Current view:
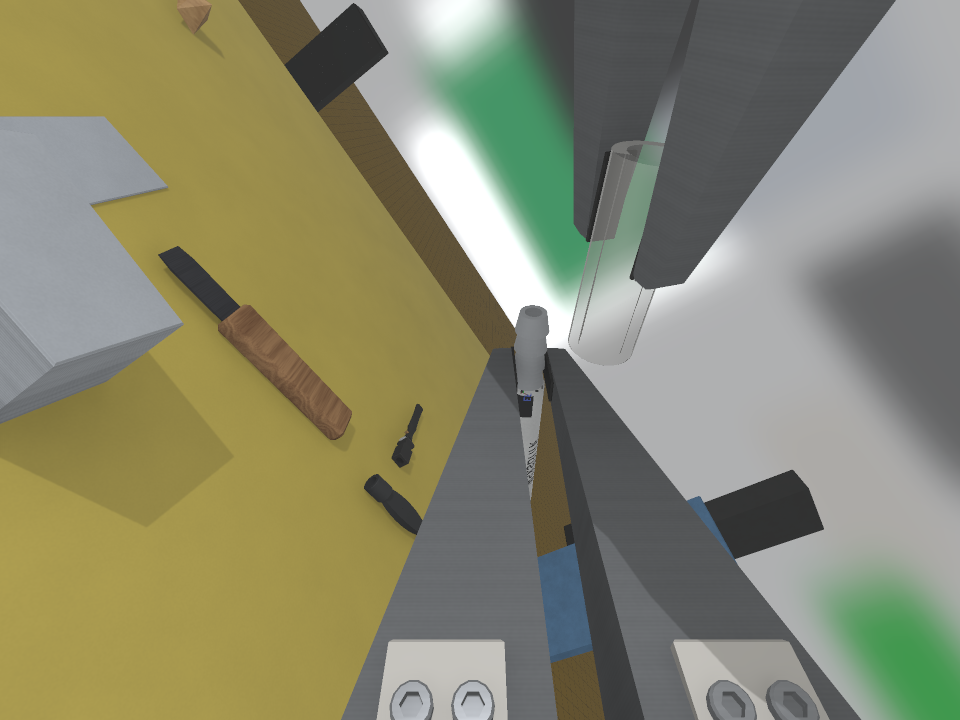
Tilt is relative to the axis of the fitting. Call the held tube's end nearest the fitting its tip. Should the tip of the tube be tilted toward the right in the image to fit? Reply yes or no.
yes
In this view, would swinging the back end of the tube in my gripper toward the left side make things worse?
No
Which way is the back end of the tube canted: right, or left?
It's canted right.
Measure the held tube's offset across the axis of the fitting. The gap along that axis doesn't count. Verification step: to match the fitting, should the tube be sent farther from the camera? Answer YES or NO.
YES
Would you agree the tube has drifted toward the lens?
Yes
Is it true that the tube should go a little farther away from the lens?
Yes
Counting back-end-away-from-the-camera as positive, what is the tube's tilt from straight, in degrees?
-3 degrees
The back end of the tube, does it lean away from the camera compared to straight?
No
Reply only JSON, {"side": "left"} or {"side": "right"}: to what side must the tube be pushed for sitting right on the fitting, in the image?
{"side": "left"}
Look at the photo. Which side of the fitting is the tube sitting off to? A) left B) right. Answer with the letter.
B
